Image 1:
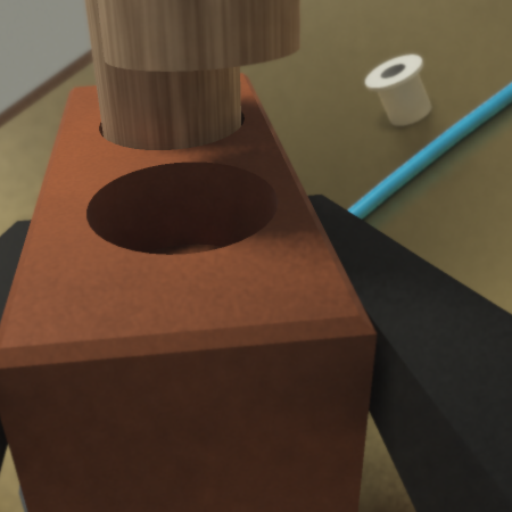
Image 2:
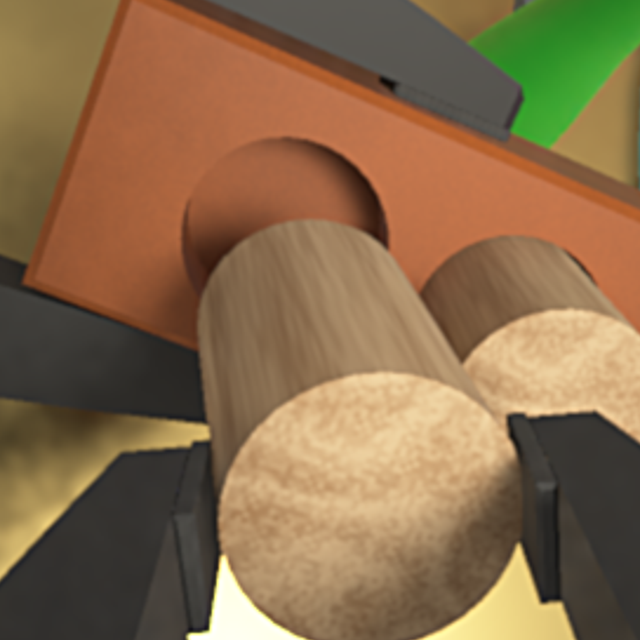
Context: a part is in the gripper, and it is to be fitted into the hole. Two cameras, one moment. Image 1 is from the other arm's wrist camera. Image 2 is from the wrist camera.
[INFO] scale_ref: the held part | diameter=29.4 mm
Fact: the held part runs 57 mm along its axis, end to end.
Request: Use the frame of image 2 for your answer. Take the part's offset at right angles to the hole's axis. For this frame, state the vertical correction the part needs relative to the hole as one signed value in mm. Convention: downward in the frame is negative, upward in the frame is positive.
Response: +6 mm

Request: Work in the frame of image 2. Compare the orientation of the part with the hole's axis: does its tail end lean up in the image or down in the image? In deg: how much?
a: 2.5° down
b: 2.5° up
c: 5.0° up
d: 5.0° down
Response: a

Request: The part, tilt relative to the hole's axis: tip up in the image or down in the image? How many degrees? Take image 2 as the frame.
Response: 2.5° up

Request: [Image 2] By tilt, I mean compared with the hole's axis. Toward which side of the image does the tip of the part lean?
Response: Left

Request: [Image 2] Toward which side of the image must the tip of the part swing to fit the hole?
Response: Right

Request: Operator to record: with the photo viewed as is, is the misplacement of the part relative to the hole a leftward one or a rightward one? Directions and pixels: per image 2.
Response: Rightward

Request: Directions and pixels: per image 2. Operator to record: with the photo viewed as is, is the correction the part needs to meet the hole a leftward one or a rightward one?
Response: Leftward
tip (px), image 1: (201, 51)
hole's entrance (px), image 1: (181, 202)
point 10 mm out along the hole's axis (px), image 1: (177, 145)
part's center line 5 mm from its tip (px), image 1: (199, 16)
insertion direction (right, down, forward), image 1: [0.07, 0.87, 0.49]
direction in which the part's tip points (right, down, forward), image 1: [0.07, 0.91, 0.40]
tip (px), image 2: (308, 327)
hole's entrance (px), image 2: (285, 243)
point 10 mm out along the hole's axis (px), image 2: (286, 258)
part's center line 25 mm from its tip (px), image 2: (331, 395)
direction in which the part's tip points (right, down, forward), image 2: [-0.15, -0.41, 0.90]
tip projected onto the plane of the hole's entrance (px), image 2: (304, 285)
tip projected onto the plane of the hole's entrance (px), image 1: (208, 185)
